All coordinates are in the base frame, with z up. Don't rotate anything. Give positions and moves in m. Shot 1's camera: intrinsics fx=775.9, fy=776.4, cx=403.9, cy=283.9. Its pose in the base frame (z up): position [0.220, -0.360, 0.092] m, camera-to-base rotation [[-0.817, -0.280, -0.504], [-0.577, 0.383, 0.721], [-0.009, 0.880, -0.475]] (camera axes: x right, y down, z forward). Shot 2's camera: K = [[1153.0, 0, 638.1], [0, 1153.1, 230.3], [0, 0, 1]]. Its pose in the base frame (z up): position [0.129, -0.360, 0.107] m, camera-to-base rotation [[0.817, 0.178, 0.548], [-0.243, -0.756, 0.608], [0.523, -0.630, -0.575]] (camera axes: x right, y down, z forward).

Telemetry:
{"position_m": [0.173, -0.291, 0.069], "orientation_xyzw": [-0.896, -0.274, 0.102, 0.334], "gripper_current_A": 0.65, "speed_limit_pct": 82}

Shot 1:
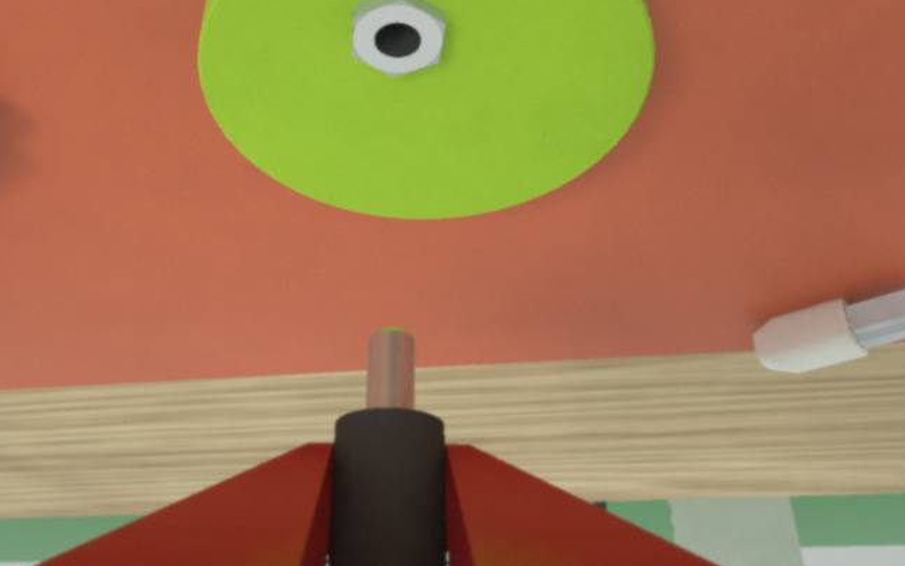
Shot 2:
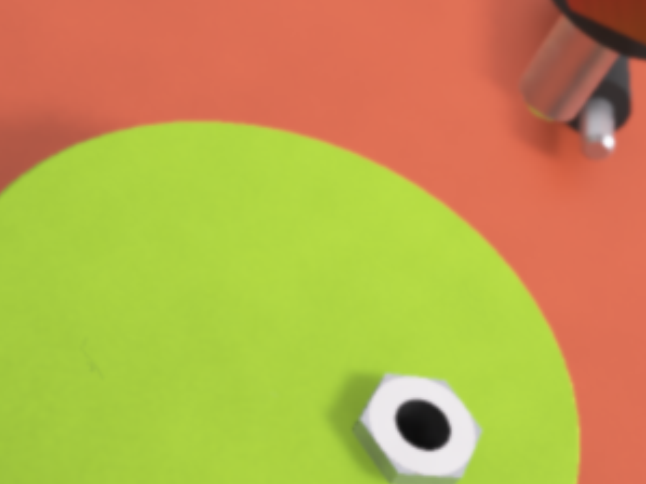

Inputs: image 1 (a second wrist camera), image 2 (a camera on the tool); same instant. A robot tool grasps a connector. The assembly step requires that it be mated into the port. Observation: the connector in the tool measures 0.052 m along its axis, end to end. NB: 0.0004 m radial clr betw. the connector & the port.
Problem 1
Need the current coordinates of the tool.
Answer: [0.173, -0.291, 0.069]
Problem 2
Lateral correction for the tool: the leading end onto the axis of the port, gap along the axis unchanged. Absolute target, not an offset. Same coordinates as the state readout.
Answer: [0.178, -0.299, 0.069]
